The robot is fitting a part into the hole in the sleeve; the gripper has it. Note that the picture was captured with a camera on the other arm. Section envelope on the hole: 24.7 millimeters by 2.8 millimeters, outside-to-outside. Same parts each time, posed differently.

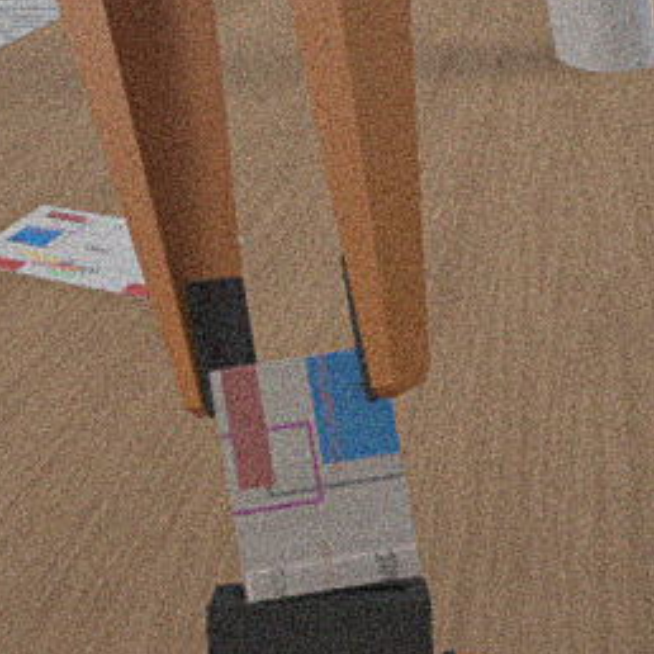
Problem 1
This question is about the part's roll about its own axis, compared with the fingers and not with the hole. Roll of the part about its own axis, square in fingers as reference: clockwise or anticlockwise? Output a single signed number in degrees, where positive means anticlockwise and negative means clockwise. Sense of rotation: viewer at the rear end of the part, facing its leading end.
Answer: 23
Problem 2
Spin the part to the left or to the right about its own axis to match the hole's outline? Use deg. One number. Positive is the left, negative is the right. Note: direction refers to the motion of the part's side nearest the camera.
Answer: -1
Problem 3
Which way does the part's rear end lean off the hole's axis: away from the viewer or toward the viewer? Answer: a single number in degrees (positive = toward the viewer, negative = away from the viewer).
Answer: 0
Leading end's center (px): (334, 586)
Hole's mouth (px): (319, 590)

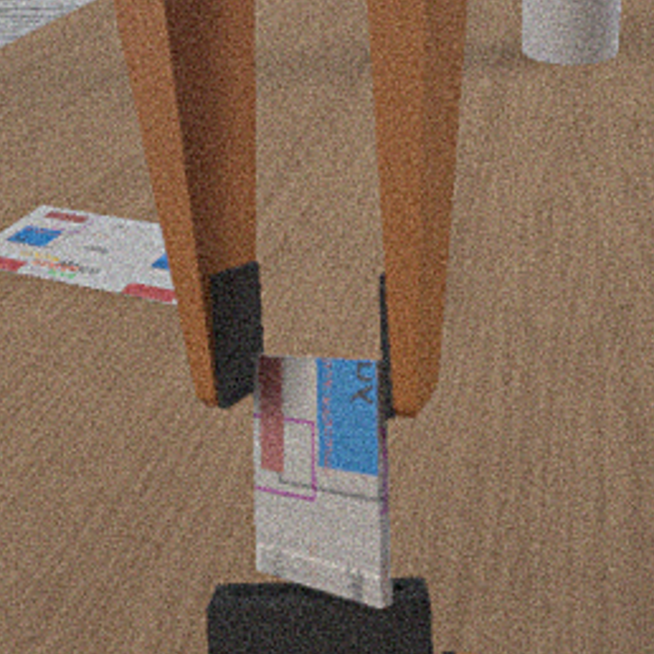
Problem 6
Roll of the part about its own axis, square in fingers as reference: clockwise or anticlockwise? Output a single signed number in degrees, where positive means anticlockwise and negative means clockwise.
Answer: -24
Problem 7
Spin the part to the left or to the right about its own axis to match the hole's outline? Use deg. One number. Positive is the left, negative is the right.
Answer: -42
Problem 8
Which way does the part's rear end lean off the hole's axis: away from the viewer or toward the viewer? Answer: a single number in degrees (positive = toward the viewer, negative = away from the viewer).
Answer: -1
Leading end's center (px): (319, 586)
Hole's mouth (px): (319, 590)

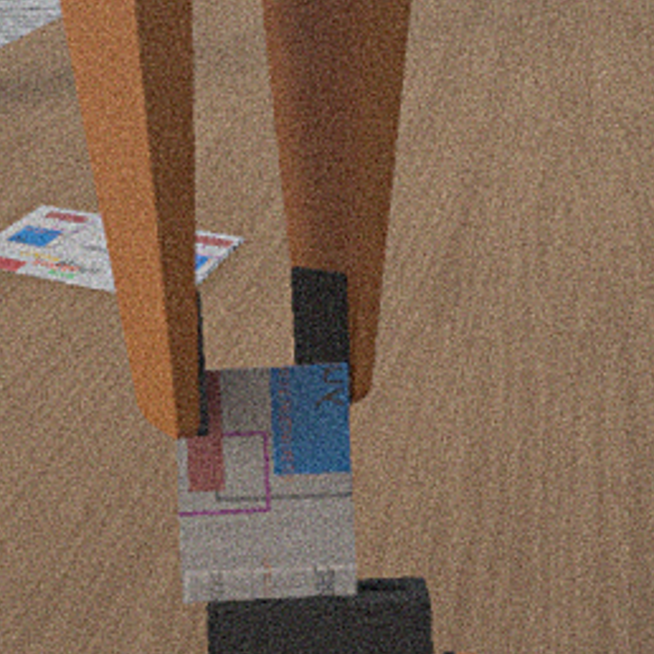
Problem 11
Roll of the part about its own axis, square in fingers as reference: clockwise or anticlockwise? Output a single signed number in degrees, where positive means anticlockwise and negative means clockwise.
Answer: -31
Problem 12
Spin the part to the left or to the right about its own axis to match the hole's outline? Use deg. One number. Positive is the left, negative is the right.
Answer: 2
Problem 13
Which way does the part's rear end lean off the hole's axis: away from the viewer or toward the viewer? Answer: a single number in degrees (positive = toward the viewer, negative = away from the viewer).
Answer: 0
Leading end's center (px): (270, 596)
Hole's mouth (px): (319, 590)
